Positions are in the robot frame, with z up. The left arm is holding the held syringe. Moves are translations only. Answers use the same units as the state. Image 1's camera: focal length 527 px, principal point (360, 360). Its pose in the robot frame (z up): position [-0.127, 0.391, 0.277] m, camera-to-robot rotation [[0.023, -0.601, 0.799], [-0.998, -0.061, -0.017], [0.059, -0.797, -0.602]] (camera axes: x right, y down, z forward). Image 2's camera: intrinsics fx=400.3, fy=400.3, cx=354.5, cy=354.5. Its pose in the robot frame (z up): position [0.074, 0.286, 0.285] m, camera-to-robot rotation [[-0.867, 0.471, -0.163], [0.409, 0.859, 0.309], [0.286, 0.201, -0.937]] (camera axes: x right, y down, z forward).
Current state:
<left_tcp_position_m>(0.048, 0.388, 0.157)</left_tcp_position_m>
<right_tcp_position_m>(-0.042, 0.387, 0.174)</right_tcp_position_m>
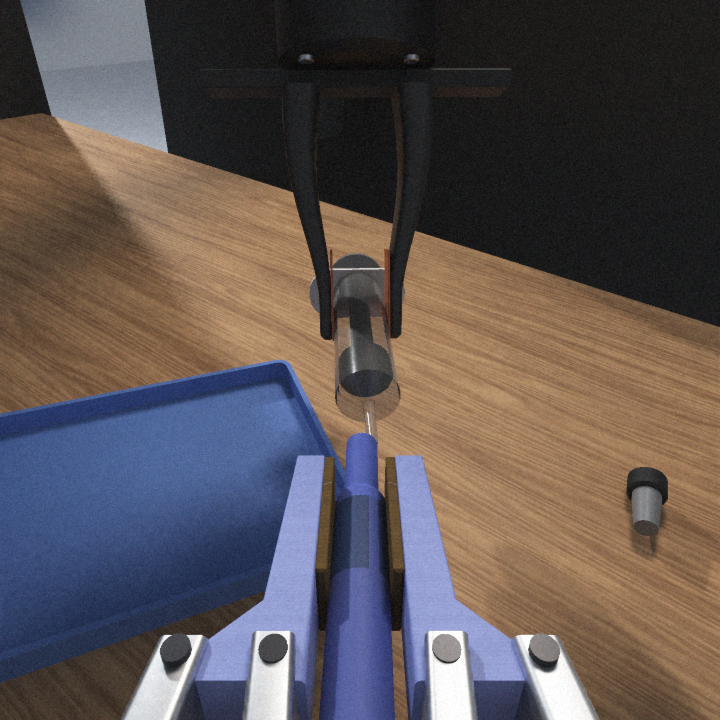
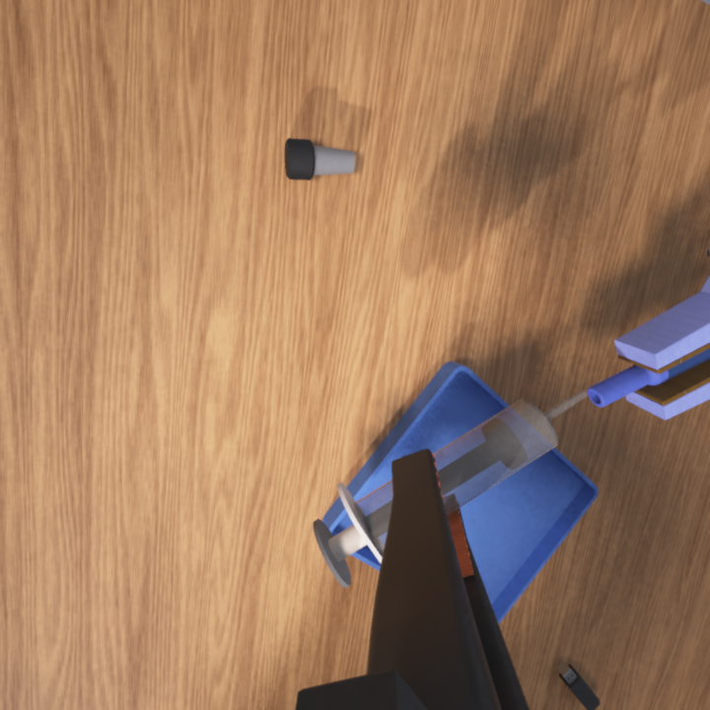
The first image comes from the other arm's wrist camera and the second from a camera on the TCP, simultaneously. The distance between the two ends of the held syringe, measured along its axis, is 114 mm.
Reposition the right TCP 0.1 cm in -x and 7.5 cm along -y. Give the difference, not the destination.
(-0.001, -0.075, 0.000)
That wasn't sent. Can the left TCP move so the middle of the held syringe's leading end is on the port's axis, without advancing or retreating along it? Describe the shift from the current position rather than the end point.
(0.000, 0.003, 0.002)
